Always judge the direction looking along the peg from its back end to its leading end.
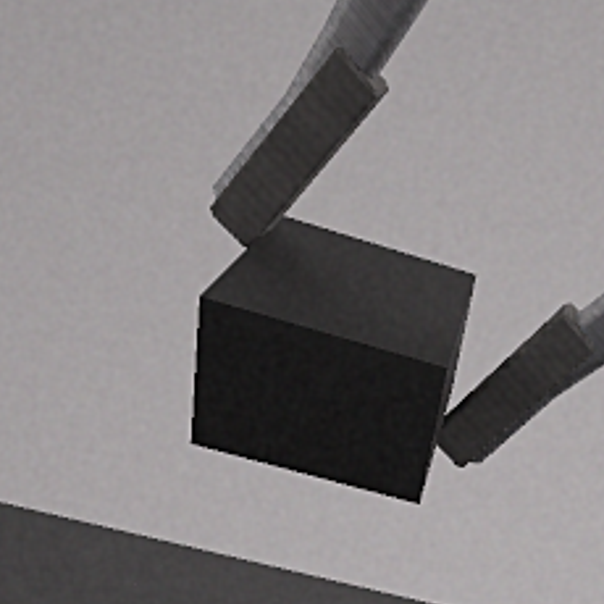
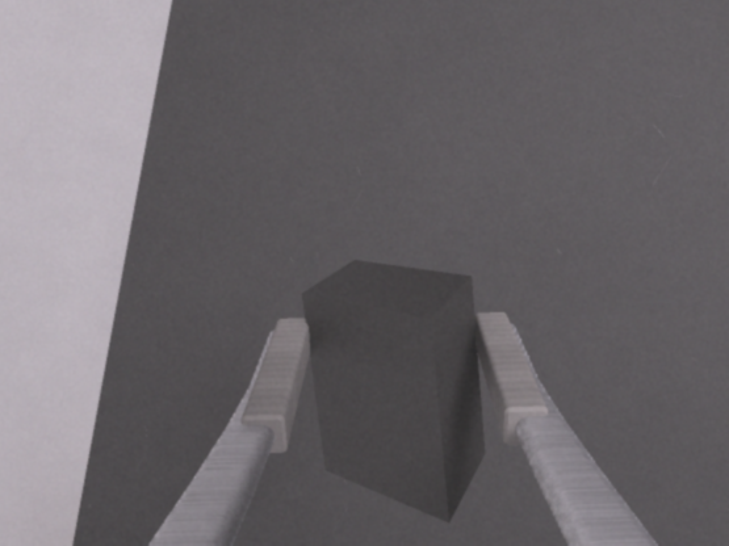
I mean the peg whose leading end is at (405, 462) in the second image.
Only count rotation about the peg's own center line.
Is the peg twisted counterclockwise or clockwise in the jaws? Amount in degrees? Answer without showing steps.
32° clockwise
